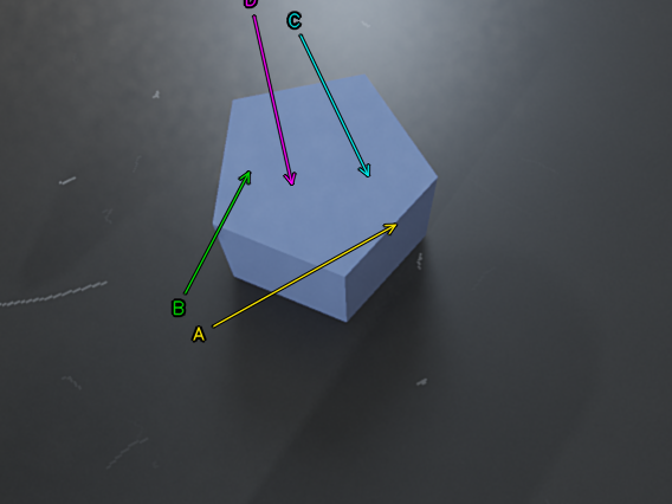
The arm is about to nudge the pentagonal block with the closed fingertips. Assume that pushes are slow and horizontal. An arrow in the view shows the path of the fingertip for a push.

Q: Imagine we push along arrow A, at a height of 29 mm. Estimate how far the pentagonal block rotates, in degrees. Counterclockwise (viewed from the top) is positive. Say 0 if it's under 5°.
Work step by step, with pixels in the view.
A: The push goes from [213, 326] to [395, 225].
In the view, it goes mostly right.
The center of mass is at [321, 199]. Projected to the push's height, it's at [320, 189].
The push's line passes below the center of mass.
Pushing right, below the center of mass, turns it counterclockwise.
Answer: 44
